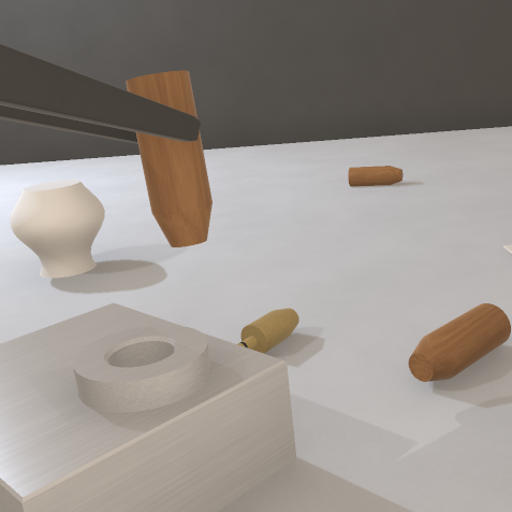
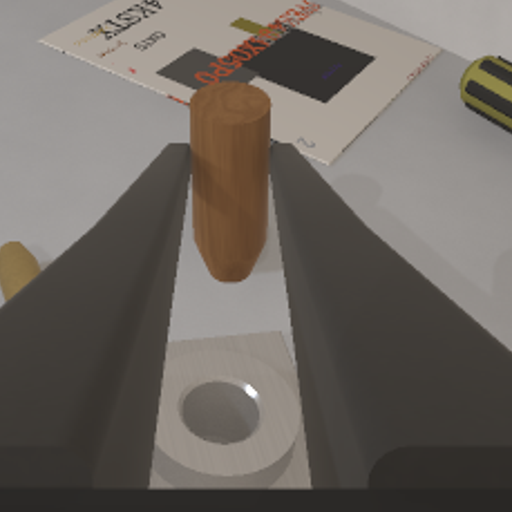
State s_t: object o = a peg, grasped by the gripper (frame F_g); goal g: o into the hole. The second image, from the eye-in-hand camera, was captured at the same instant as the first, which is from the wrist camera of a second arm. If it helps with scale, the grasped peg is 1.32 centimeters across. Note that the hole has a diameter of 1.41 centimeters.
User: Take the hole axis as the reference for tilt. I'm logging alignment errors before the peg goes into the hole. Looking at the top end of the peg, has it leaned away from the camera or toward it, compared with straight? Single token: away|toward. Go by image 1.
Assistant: away
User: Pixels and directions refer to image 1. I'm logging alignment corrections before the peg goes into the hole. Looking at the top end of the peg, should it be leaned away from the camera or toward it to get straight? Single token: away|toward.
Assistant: toward
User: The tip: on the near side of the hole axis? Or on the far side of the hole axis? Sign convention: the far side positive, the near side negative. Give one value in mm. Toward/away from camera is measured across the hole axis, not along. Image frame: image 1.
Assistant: 5.5
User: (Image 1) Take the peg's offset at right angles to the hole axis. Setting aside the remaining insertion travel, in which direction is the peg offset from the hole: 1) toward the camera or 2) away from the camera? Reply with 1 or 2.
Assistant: 2
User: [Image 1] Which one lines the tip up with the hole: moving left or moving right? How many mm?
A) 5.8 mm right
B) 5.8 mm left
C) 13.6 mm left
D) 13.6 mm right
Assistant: C
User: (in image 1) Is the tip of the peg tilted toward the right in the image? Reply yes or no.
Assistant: yes
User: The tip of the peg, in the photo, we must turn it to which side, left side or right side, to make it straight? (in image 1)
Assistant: left
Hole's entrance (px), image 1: (141, 350)
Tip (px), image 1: (189, 243)
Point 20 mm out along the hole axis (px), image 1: (126, 261)
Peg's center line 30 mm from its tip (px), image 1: (162, 103)
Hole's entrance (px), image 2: (221, 408)
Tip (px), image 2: (230, 268)
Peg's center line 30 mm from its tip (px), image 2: (230, 130)
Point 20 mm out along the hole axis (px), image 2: (234, 328)
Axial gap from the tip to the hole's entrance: 20.6 mm
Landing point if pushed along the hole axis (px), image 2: (218, 348)
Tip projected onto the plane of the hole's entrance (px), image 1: (201, 331)
